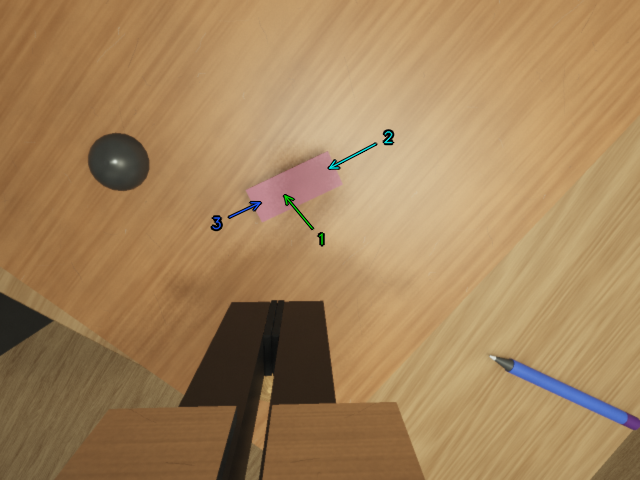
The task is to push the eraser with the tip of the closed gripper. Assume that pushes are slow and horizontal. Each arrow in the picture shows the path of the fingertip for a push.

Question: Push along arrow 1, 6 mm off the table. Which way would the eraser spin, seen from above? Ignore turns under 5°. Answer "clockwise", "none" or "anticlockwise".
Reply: clockwise
